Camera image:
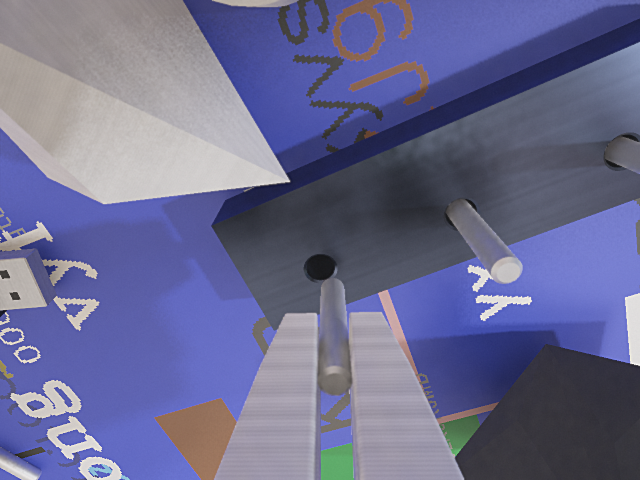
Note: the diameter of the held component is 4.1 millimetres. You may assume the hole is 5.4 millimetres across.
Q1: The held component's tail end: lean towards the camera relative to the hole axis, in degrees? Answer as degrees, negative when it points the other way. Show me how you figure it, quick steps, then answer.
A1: If it were straight, the held component would be seen about 32° from end-on
It's seen about 23° from end-on
Its tail end leans 32 - 23 = 9° nearer to the camera, so its tip points further from the camera
Final answer: 9

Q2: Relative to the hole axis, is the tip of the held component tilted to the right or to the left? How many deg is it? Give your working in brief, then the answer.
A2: Tip at x=332, y=287
20 mm back along its center line: x=334, y=345
If it were straight, that would be at x=337, y=364
The difference has a component of 2.6 px to the left
At about 7.36 px/mm, that's 2.6 / 7.36 = 0.4 mm
Its tail end leans asin(0.4 / 20) = 1° that way, so its tip points to the right
Final answer: 1 degree right

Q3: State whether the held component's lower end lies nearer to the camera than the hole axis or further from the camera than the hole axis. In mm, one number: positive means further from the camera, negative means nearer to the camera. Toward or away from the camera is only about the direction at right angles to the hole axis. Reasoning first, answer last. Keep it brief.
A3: Tip at x=332, y=287, hole at x=320, y=268
Gap along the axis ≈ 4.3 mm
Pushed straight in, it lands at x=331, y=275
Its miss has a component of 7.2 px further from the camera
Scale that way ≈ 4.67 px/mm
Offset = 7.2 / 4.67 = 1.5 mm
Final answer: 1.5
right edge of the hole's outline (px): x=335, y=268
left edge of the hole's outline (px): x=305, y=269
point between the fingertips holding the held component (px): x=333, y=341
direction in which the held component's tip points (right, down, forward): [0.03, -0.31, 0.95]
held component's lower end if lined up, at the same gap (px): x=320, y=280
